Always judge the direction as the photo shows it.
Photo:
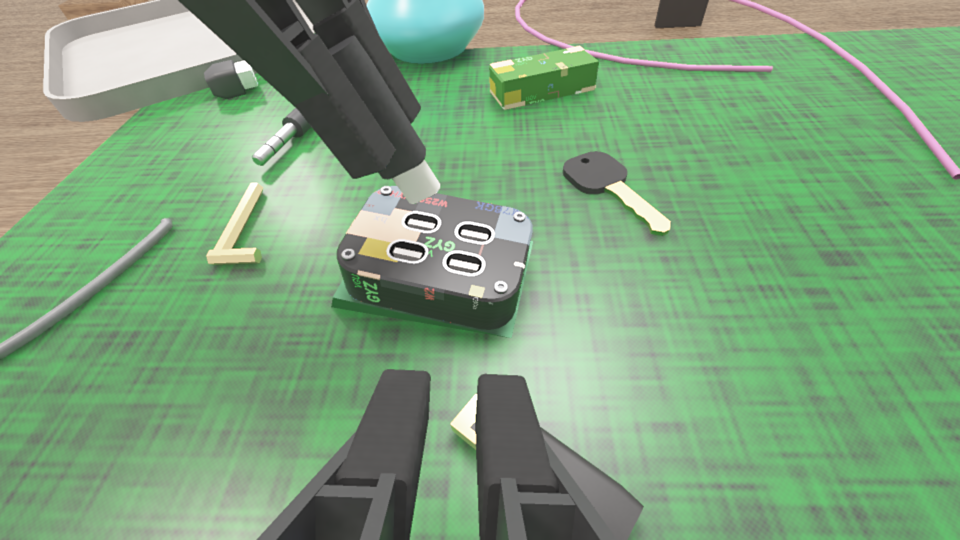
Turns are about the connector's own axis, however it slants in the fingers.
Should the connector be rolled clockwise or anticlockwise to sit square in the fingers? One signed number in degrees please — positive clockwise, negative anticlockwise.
18

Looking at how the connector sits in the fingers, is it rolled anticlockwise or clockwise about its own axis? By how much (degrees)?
18 deg anticlockwise
